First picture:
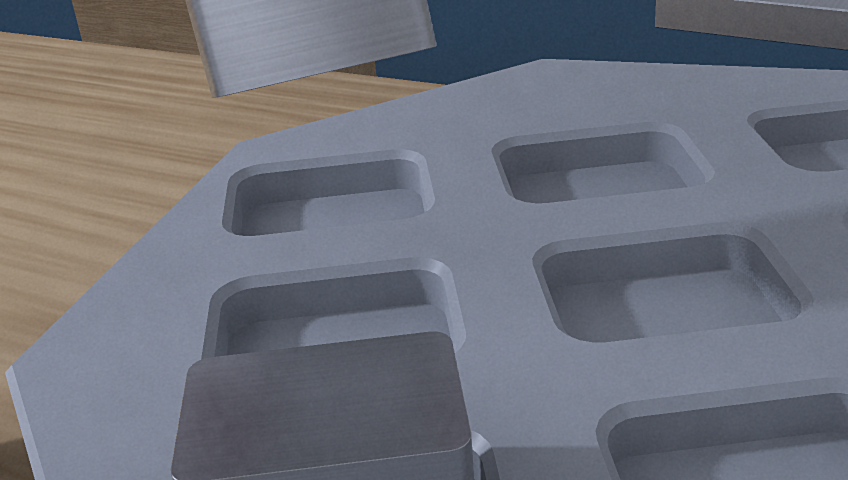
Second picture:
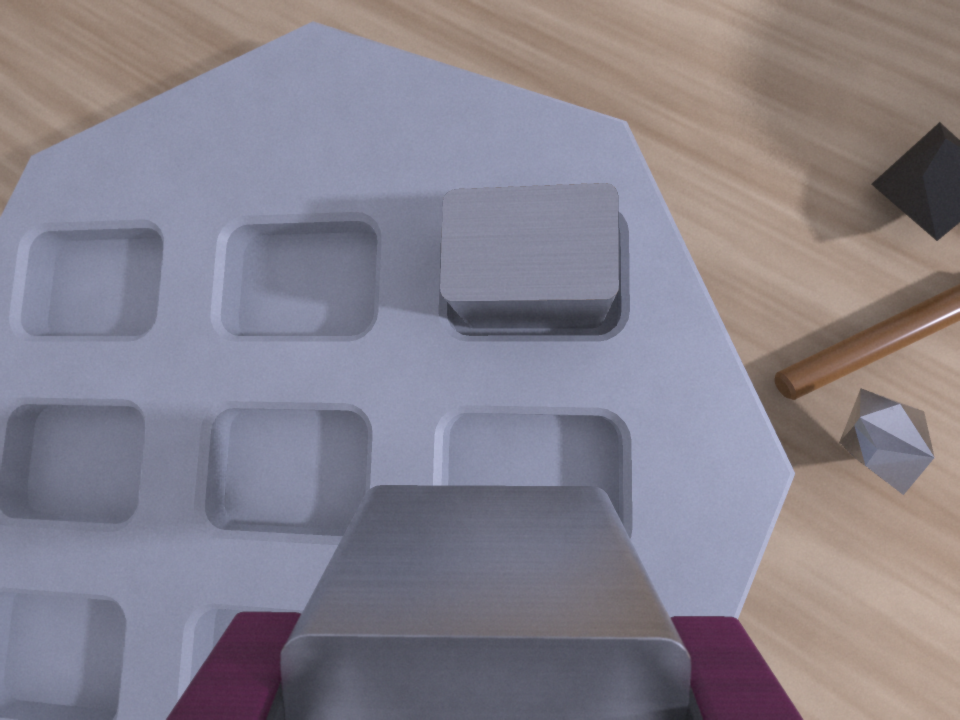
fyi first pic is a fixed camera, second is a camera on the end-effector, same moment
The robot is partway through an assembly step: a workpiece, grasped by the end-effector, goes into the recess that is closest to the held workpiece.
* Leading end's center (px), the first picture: x=326, y=68
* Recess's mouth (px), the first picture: x=332, y=316
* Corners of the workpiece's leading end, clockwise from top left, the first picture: x=209, y=99, x=230, y=87, x=428, y=41, x=438, y=46
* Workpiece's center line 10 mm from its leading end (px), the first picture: x=314, y=15
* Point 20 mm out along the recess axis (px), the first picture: x=320, y=233
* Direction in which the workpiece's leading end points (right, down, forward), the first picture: [0.22, 0.95, 0.23]
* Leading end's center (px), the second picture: x=486, y=561
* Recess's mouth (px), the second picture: x=529, y=480
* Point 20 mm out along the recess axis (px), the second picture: x=526, y=489
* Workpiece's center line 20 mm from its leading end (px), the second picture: x=485, y=645
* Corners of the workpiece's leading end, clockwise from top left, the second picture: x=362, y=484, x=611, y=486, x=604, y=634, x=369, y=631
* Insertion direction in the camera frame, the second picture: [0.14, 0.12, 0.98]
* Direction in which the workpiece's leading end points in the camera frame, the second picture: [0.02, -0.18, 0.98]
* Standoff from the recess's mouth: 51 mm
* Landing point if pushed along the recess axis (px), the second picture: x=510, y=512
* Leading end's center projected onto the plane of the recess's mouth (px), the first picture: x=355, y=290
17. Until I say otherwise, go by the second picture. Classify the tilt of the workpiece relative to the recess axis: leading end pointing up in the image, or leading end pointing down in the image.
Up
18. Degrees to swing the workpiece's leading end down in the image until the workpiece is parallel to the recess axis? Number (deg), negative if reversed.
18
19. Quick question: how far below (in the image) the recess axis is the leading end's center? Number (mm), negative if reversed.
9
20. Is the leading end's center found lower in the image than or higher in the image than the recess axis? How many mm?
9 mm lower
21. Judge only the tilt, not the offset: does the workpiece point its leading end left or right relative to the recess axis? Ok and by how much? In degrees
7° left
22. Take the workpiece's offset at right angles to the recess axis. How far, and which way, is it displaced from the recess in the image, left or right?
5 mm left
